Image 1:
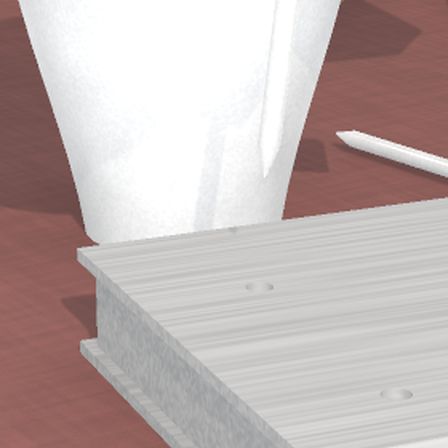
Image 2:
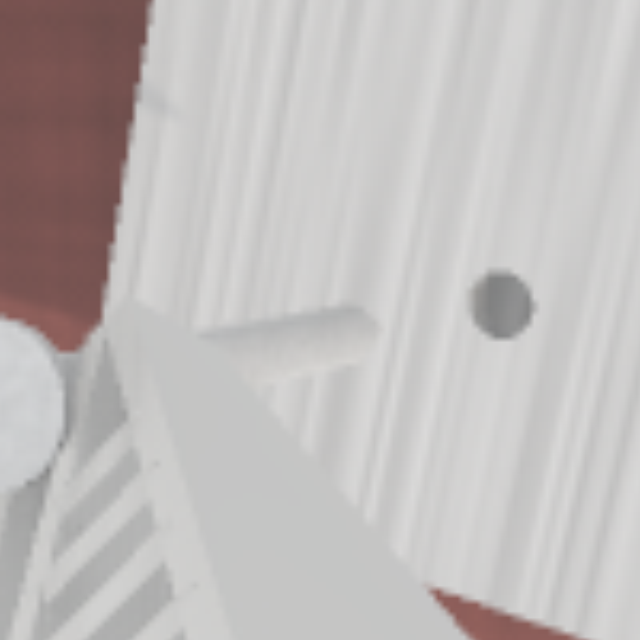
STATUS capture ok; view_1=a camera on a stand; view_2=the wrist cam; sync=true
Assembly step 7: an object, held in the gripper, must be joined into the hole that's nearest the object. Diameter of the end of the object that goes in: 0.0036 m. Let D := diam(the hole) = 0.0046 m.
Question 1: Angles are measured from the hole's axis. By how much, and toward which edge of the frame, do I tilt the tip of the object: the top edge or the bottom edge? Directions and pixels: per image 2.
3° toward the top edge
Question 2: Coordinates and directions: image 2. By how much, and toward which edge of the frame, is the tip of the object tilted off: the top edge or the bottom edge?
3° toward the bottom edge
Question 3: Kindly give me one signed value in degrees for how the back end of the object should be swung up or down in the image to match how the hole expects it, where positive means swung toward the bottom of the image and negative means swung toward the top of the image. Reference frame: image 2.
+3°
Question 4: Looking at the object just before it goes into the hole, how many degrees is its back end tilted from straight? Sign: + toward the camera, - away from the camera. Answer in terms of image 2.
+6°
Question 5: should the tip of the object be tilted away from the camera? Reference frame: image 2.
no
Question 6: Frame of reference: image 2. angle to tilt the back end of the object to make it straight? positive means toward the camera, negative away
-6°
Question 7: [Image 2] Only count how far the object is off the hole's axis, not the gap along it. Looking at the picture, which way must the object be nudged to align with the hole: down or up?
Down
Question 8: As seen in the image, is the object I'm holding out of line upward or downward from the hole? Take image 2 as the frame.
upward
